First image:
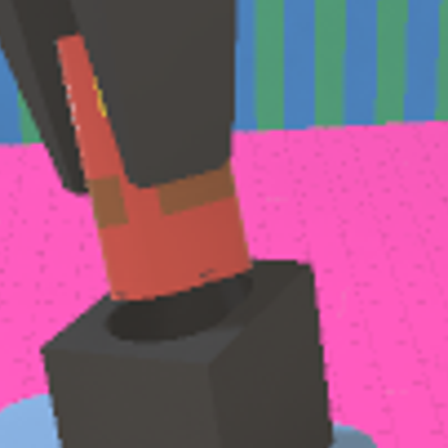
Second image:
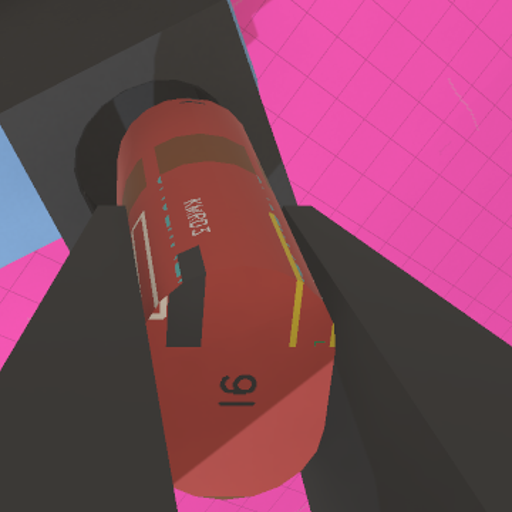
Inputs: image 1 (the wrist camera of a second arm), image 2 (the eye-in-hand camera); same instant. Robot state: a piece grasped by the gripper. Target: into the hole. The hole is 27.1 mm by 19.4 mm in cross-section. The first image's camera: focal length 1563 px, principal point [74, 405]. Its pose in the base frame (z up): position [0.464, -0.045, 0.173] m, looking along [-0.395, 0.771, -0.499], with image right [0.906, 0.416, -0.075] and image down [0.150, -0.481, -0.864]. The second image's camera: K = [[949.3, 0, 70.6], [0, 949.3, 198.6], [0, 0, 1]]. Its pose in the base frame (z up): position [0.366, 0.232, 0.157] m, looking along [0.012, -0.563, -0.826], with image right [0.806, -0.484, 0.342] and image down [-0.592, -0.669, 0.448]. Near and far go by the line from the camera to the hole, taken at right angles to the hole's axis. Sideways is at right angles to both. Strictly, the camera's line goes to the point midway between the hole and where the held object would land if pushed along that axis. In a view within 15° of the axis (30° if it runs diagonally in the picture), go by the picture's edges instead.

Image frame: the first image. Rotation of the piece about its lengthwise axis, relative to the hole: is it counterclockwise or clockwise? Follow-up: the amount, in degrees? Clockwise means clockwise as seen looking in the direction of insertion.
Clockwise, 24.1 degrees
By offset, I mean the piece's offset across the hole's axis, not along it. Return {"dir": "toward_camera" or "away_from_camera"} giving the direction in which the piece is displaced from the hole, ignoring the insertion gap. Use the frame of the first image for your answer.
{"dir": "toward_camera"}
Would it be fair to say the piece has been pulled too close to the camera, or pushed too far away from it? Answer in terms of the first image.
pulled
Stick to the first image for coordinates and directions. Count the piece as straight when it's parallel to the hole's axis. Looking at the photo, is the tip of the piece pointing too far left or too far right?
It's pointing too far right.
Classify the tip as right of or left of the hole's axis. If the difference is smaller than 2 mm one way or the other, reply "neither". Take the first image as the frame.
neither
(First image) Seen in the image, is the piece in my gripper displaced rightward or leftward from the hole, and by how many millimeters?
Rightward, 1 mm
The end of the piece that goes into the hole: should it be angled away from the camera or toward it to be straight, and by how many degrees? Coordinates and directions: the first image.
Away from the camera, 14.7°
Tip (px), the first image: [181, 282]
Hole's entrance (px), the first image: [179, 303]
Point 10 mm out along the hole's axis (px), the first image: [169, 245]
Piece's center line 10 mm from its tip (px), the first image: [168, 219]
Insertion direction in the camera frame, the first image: [0.18, 0.88, 0.44]
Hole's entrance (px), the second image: [164, 179]
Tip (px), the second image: [182, 190]
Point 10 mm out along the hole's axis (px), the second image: [191, 221]
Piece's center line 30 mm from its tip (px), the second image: [216, 325]
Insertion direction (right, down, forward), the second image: [-0.23, -0.51, 0.83]
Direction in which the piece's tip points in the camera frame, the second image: [0.00, -0.43, 0.90]
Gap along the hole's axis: 4 mm
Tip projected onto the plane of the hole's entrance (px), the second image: [172, 175]
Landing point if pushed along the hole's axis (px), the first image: [185, 304]
